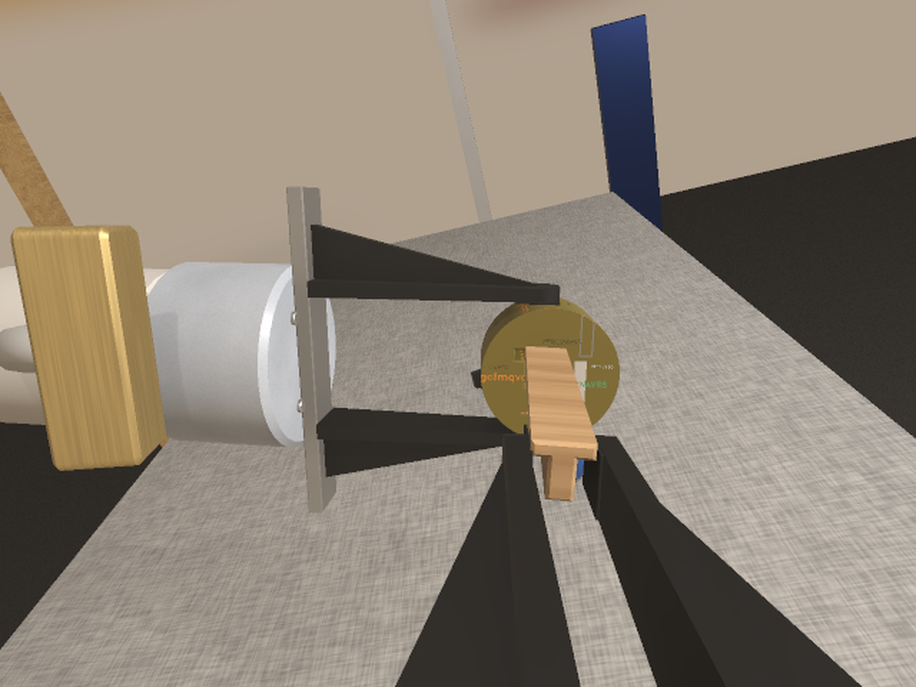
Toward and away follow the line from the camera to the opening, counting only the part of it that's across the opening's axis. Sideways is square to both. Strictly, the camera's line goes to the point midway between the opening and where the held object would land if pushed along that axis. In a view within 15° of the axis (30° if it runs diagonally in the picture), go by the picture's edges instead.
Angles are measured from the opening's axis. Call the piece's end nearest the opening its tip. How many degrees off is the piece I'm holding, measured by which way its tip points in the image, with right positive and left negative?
4°
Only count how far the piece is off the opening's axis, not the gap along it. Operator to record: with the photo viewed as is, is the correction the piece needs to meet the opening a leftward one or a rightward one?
Leftward
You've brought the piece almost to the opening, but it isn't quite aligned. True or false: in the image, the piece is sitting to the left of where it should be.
False
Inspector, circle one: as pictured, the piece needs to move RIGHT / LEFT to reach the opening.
Left
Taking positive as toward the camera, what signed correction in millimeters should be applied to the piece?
-1.9 mm
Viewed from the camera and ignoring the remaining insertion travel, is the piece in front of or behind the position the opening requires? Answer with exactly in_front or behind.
in_front
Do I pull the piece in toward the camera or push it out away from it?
Push it out away from the camera, 1.9 mm.
